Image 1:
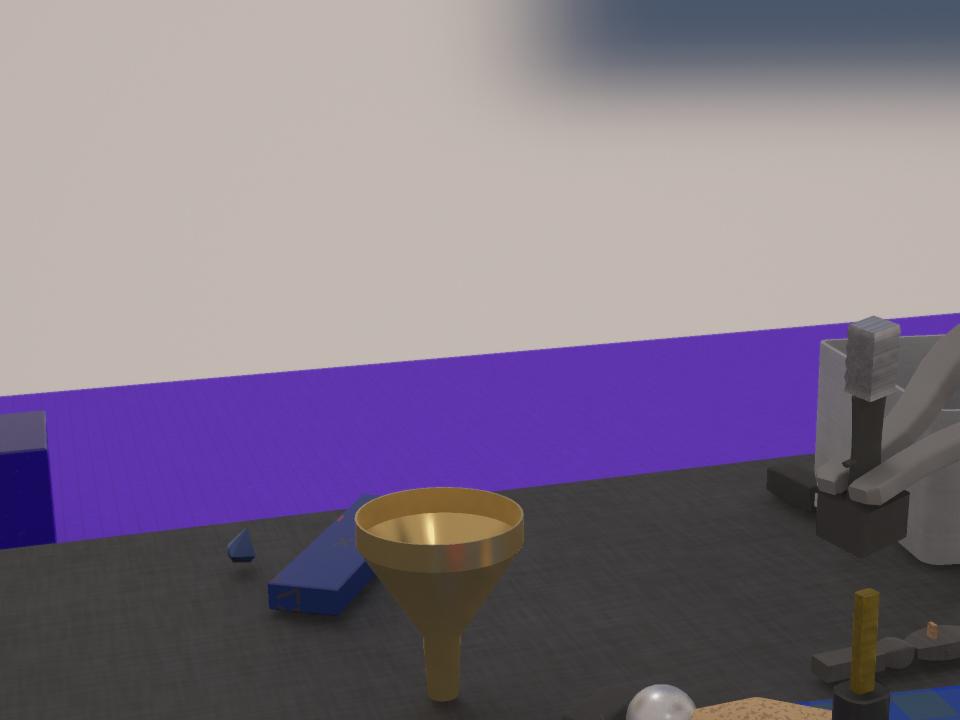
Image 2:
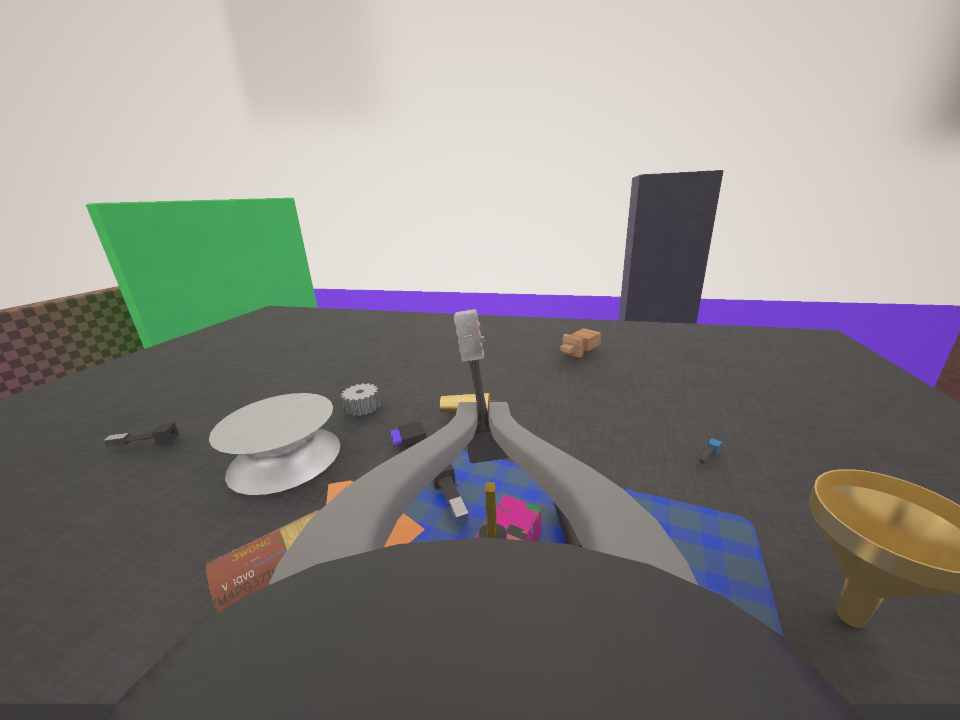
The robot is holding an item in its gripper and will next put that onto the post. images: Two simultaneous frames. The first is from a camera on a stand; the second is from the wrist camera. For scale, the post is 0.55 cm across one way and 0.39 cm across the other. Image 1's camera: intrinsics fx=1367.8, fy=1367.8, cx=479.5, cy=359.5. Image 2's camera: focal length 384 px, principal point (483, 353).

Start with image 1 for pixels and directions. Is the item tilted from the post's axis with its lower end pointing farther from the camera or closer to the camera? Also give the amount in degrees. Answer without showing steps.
10° farther

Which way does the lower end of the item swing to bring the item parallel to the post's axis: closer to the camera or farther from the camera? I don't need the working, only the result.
Closer

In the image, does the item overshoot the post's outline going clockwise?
No.

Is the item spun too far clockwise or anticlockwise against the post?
anticlockwise

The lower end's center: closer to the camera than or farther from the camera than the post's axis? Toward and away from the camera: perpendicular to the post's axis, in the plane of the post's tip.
Closer

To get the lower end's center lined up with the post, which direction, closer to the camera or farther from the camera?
Farther

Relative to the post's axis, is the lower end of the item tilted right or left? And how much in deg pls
0°

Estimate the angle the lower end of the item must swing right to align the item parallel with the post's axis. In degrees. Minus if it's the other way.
0
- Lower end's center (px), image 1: (860, 535)
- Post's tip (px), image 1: (867, 592)
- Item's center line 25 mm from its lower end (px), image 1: (866, 444)
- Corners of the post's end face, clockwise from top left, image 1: (853, 592), (869, 587), (881, 593), (864, 597)
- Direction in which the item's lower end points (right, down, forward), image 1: [0.06, 0.92, 0.40]
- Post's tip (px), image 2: (490, 486)
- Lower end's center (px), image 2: (489, 450)
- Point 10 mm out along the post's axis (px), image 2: (489, 466)
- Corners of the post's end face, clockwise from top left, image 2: (485, 482), (495, 482), (494, 491), (484, 491)
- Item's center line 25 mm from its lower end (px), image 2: (479, 392)
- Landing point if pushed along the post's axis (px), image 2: (490, 481)
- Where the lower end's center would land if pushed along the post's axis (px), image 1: (857, 595)

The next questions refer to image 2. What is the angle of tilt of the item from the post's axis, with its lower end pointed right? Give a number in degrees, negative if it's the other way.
7

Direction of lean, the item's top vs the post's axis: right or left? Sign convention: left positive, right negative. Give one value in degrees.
7
